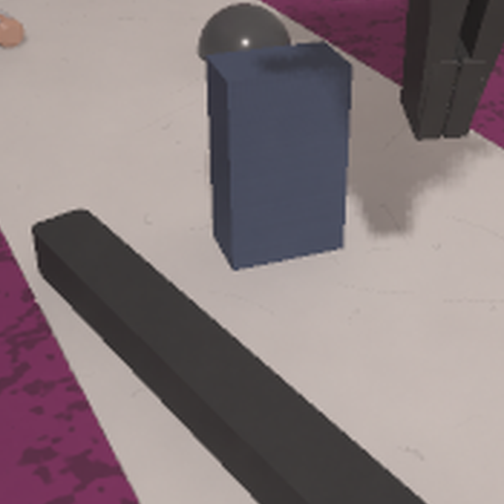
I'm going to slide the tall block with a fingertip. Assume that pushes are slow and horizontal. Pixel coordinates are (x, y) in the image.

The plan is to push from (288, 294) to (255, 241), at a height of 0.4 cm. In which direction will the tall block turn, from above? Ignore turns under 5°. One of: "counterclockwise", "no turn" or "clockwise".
clockwise

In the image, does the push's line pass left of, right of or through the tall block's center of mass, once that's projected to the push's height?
Left of it

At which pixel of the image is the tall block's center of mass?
(278, 156)

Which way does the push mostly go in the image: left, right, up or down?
up
